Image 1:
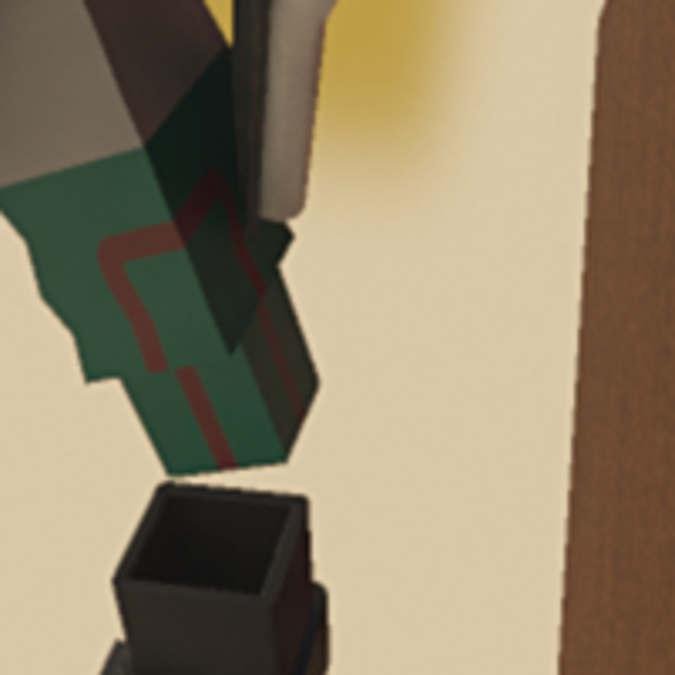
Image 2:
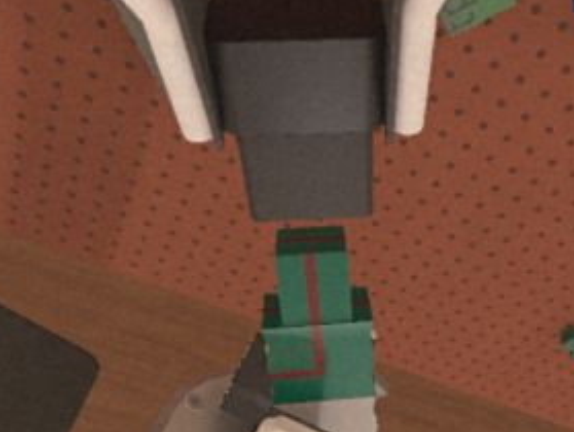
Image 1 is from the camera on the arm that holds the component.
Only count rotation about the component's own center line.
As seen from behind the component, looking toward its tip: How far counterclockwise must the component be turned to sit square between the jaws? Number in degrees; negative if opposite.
24
